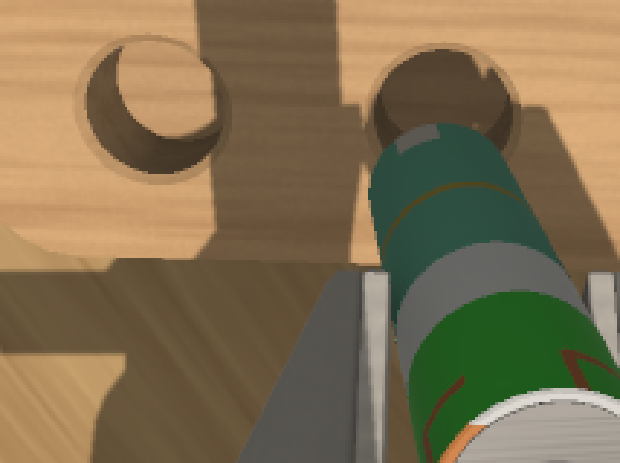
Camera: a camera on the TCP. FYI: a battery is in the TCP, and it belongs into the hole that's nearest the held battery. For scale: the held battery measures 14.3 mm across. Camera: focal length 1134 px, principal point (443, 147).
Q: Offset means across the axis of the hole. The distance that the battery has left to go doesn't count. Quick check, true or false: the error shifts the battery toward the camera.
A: False
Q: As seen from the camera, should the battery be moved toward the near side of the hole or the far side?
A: near
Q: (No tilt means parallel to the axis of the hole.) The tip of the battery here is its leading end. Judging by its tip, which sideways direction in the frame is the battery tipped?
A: Left
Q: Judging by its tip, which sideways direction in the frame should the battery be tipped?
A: Right
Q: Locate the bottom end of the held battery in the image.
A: (439, 190)
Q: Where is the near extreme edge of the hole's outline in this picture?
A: (445, 51)
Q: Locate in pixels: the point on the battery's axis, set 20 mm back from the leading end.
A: (470, 276)
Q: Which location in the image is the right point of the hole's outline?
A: (513, 122)
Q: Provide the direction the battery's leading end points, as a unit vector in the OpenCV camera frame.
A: [-0.13, -0.33, 0.94]
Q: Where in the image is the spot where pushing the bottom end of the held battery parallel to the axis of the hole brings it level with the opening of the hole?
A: (441, 153)
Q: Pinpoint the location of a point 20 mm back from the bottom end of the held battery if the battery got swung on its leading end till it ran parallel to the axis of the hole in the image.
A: (435, 276)
